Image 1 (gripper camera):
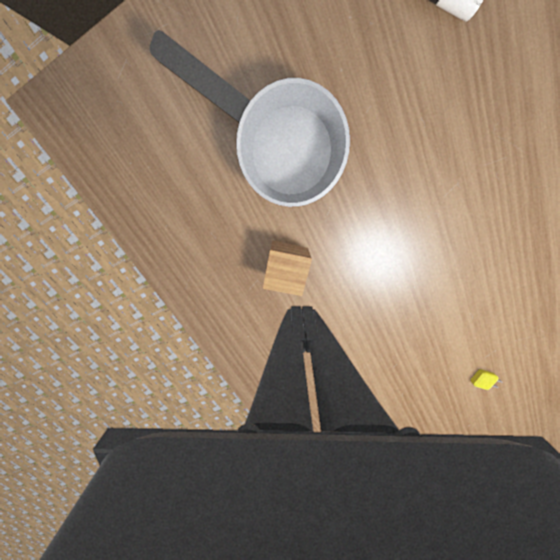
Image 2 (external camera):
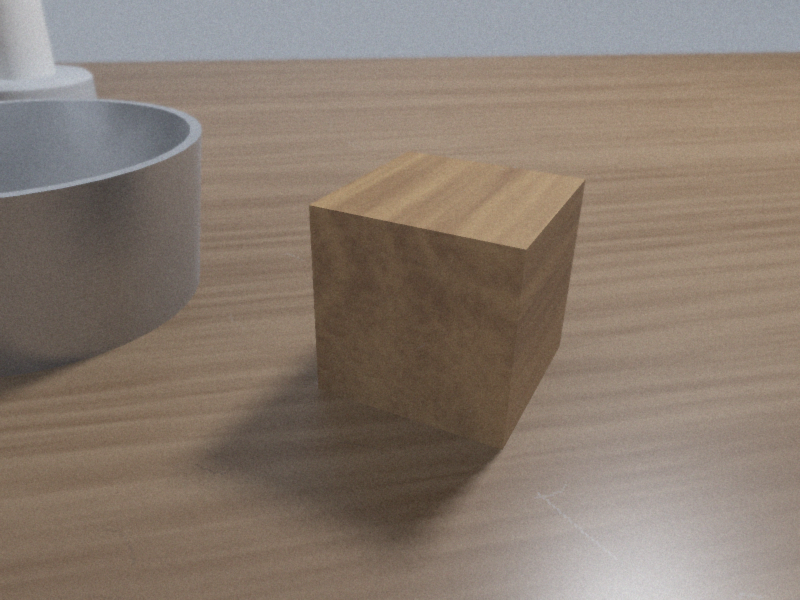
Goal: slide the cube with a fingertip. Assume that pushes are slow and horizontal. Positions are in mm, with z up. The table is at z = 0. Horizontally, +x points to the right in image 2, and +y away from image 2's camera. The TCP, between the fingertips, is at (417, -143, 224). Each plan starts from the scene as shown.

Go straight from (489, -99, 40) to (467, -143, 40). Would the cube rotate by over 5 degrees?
No

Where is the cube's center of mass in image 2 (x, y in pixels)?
(450, 284)

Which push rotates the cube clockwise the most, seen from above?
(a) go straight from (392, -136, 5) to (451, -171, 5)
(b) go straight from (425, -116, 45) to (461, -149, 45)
(b)

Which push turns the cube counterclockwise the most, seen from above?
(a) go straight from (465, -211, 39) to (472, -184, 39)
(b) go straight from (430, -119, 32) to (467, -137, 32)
(a)
